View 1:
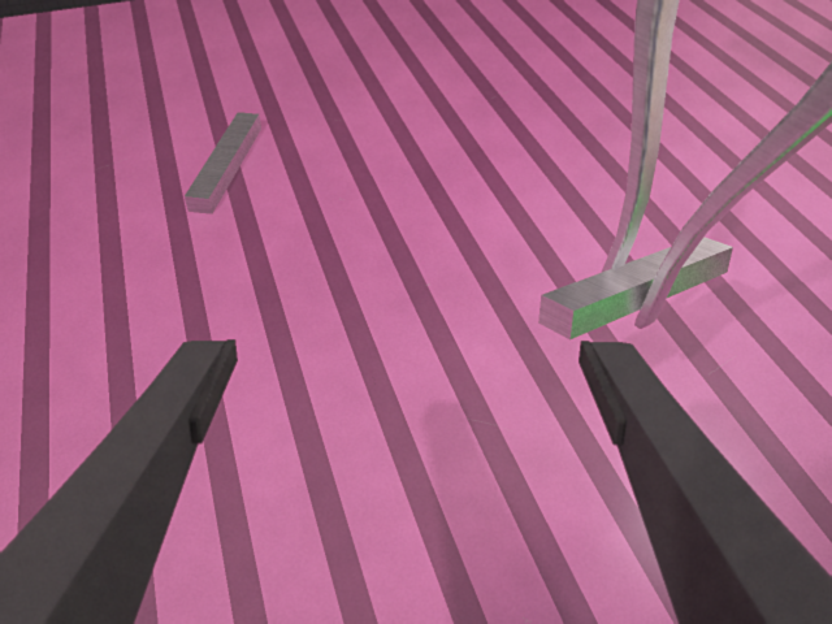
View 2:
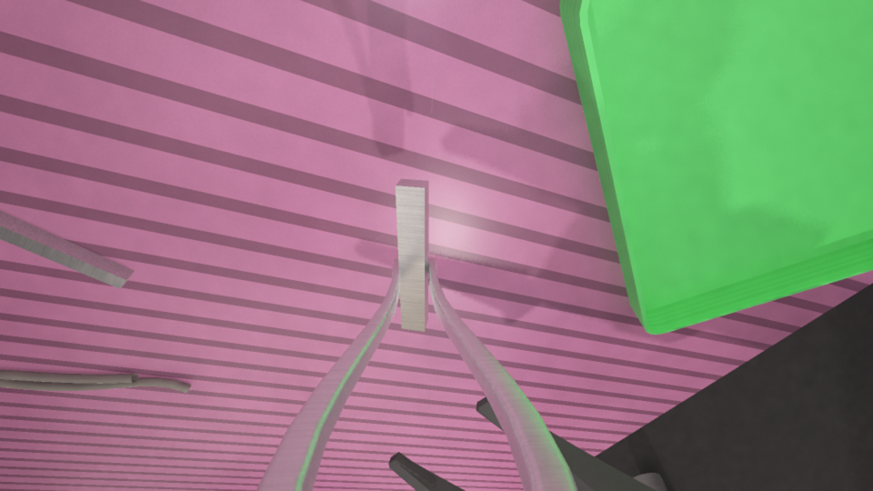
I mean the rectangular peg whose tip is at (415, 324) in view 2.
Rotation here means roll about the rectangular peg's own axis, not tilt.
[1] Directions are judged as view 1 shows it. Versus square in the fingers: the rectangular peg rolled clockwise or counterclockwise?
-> Counterclockwise

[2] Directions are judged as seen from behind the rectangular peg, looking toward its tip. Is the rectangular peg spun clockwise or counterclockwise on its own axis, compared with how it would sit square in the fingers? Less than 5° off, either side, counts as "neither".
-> Clockwise

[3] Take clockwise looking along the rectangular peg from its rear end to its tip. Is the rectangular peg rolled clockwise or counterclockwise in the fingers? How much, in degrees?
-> Clockwise, 14°
